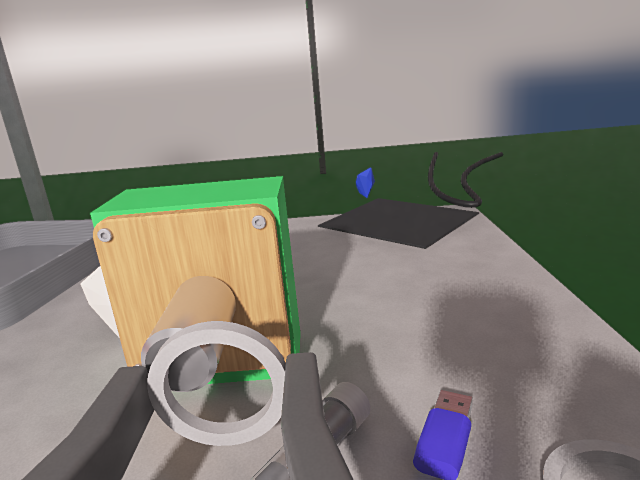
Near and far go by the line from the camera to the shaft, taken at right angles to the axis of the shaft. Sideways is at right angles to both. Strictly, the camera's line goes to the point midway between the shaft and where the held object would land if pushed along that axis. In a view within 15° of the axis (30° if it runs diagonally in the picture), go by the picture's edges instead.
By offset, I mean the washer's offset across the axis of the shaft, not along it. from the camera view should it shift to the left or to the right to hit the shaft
to the left
